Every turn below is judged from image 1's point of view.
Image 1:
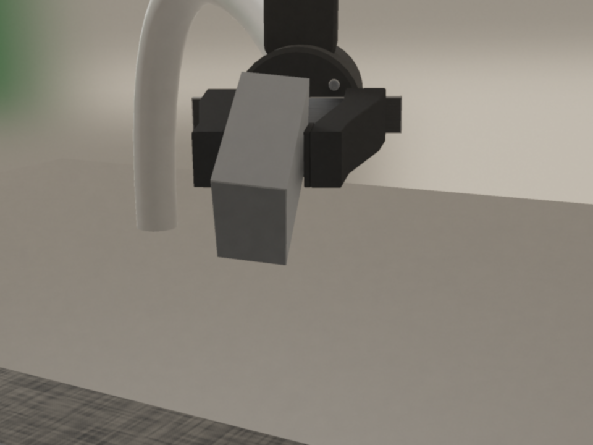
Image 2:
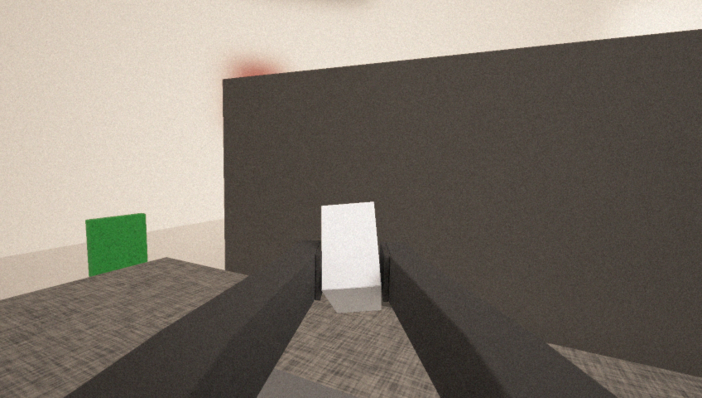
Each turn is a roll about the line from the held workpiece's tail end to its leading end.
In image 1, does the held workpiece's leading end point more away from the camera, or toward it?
toward

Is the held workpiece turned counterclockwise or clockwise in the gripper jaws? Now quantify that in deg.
4° clockwise
